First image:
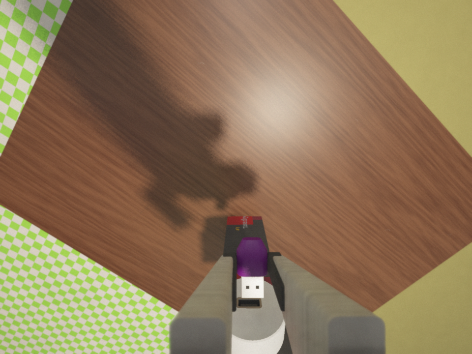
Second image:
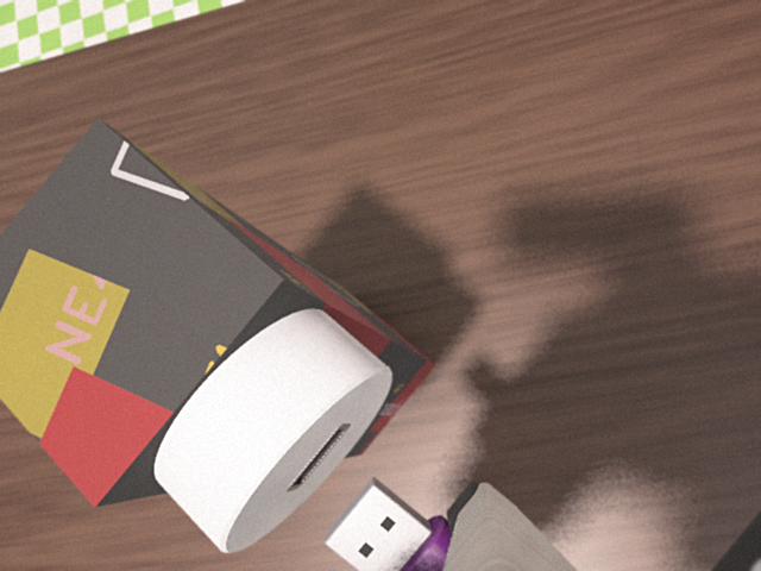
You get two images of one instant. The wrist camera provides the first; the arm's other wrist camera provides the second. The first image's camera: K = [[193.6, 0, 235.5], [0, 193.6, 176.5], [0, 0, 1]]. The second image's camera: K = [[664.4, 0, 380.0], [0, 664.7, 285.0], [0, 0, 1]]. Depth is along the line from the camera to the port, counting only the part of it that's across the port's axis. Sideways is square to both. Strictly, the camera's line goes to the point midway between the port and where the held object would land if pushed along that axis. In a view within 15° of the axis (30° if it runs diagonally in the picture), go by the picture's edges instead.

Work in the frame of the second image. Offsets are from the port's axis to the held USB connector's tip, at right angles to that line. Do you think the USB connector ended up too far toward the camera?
Yes
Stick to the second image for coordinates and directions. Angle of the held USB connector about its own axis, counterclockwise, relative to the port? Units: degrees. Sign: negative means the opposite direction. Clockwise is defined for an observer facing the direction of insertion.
1
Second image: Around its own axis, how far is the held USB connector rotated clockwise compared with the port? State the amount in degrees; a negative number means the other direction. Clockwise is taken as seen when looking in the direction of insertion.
-1
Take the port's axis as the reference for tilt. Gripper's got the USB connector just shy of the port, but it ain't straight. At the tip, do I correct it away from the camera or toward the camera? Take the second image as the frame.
Away
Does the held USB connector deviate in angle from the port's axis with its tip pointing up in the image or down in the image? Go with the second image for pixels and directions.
Down
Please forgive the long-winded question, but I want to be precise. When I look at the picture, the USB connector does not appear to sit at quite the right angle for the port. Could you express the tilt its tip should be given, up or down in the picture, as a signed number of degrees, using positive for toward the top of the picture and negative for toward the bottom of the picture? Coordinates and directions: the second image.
+5°
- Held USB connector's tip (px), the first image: [252, 295]
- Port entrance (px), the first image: [248, 302]
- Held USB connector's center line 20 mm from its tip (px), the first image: [251, 258]
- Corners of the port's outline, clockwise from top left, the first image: [238, 298], [259, 299], [260, 306], [238, 306]
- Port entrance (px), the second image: [319, 456]
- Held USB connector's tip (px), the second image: [349, 508]
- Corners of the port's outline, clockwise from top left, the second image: [338, 428], [346, 428], [300, 483], [291, 486]
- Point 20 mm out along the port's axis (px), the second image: [408, 542]
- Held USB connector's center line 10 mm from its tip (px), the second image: [397, 548]
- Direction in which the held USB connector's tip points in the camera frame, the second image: [-0.77, -0.64, -0.03]
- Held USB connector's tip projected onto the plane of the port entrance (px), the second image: [305, 465]
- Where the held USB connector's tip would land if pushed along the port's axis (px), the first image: [252, 309]
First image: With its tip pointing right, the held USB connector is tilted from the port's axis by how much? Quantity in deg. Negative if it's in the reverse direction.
1
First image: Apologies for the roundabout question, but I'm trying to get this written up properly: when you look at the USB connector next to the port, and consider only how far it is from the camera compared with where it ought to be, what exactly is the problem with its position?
It's too close to the camera
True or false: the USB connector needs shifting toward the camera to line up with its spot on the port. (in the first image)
False
